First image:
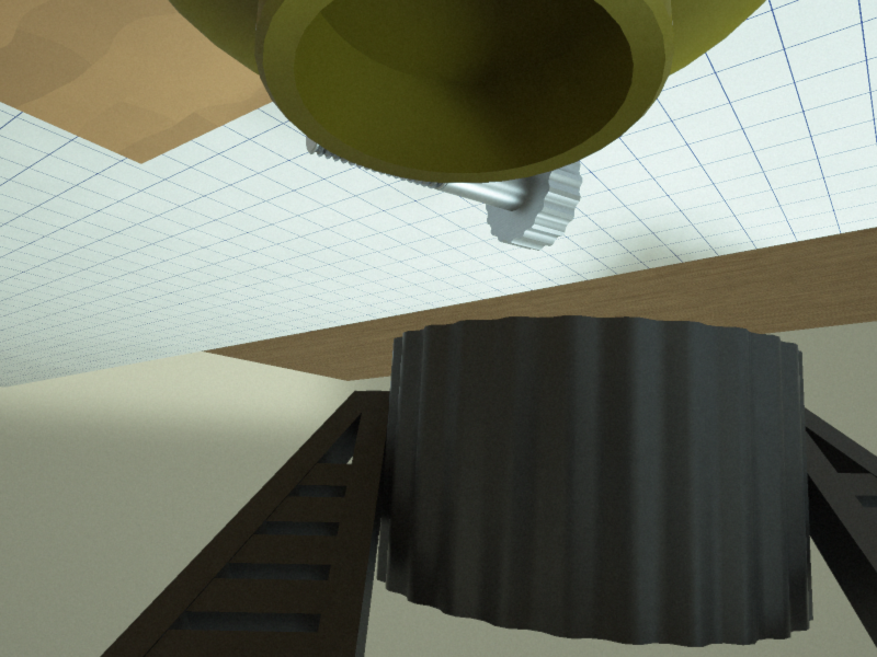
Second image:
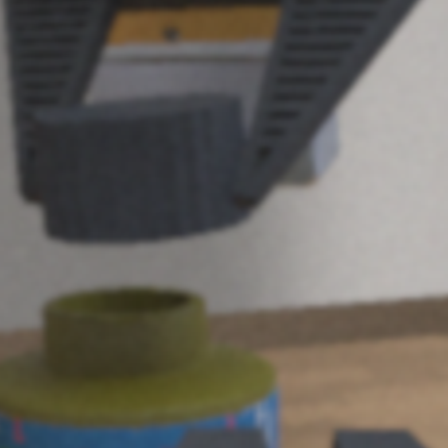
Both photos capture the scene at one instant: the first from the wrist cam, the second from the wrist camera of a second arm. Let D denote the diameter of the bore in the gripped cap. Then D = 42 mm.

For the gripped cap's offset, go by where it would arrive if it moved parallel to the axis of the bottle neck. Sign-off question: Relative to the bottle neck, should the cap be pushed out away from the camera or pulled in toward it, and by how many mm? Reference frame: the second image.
Out away from the camera, 24.2 mm

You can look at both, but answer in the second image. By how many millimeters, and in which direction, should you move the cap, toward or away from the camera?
24.2 mm away from the camera

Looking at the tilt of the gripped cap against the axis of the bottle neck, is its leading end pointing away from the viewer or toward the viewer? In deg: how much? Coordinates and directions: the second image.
away, 2°

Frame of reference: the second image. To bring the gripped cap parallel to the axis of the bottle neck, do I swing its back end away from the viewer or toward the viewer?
away
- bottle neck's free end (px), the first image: (462, 94)
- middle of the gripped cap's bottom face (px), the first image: (583, 355)
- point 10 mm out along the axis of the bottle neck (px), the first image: (460, 185)
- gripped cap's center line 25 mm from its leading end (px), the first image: (579, 570)
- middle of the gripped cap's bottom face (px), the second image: (148, 223)
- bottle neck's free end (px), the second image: (124, 301)
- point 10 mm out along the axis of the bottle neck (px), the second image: (122, 260)
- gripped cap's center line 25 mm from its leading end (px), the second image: (136, 112)
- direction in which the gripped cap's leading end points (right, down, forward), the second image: [0.11, 0.97, 0.23]
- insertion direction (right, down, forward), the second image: [0.05, 0.98, 0.19]
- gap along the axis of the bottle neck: 22.5 mm
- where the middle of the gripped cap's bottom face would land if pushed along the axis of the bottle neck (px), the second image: (151, 321)
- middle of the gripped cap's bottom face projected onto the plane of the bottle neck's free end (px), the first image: (577, 186)

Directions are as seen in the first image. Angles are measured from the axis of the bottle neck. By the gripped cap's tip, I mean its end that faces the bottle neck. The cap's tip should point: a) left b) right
a

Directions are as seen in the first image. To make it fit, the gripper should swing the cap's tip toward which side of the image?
Left
